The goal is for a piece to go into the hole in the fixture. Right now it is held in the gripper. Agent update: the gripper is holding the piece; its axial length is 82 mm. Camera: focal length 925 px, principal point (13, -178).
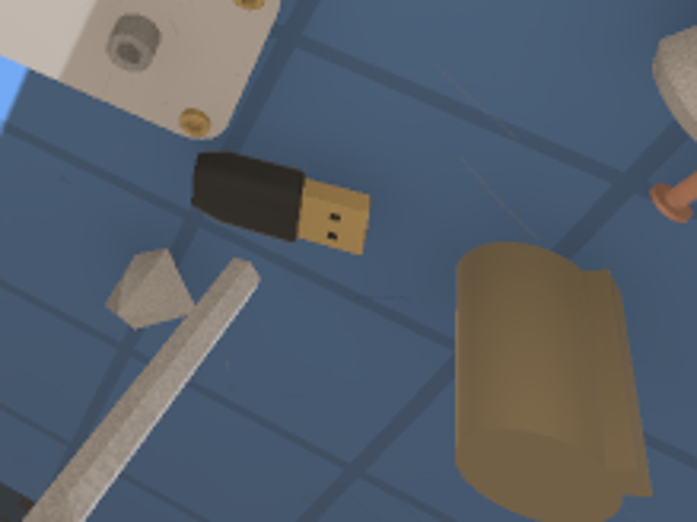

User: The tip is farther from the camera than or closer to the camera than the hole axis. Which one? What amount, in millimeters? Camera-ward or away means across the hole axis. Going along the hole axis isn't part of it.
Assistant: closer, 5.6 mm

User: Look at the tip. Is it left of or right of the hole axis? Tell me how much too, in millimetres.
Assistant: right, 26.6 mm

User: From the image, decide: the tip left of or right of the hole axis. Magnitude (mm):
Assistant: right, 26.6 mm

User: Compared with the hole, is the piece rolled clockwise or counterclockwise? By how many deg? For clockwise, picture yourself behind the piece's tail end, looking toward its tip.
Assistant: Unclear from this view: probably between 16° clockwise and 23° counterclockwise. A closer look or another angle would help.

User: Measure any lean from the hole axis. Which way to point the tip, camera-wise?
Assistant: Toward the camera.
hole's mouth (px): (128, 53)
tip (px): (245, 272)
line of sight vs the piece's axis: 44°
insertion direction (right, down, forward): [0.39, -0.47, 0.80]
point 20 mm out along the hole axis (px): (92, 135)
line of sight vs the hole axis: 46°

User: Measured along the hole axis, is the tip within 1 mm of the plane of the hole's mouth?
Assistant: no
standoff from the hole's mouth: 36.1 mm
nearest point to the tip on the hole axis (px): (58, 216)
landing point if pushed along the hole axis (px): (285, 88)
